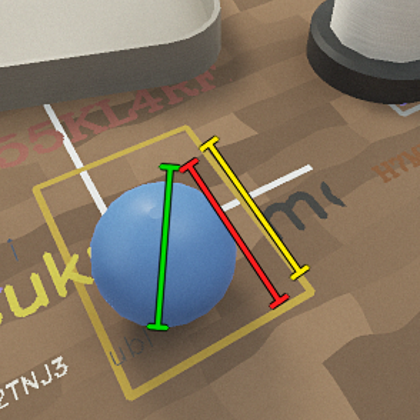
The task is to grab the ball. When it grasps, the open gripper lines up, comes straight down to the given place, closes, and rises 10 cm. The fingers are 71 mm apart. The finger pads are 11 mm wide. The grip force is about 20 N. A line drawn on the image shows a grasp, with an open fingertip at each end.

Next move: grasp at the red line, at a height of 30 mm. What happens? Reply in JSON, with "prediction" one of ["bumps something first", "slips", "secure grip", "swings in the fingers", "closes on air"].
{"prediction": "slips"}
